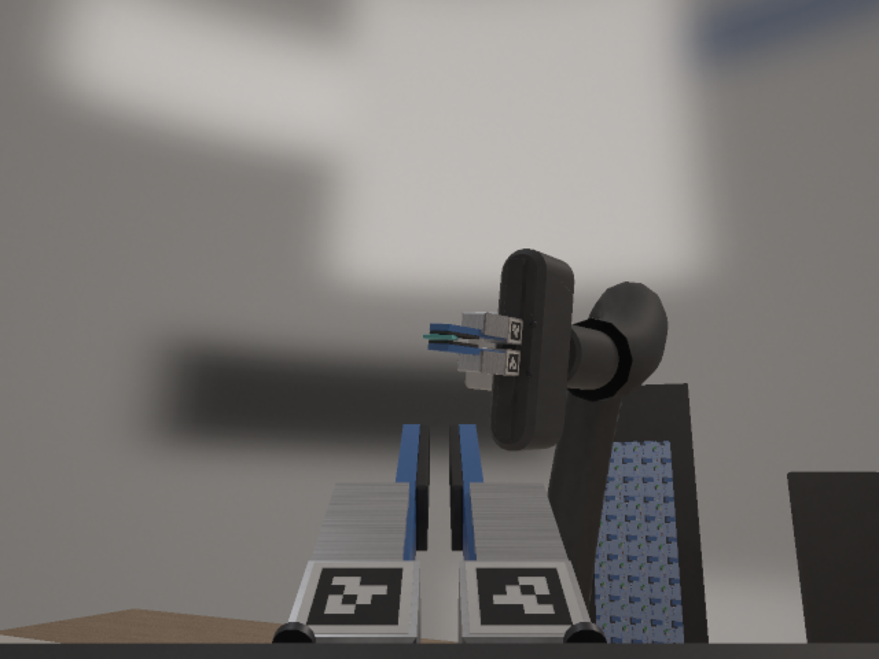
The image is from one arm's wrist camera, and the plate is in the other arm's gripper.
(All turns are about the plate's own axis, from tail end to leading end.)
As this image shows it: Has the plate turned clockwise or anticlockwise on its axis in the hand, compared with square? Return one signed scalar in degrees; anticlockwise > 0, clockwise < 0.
4
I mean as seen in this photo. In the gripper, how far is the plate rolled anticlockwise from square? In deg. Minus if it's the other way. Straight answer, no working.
4
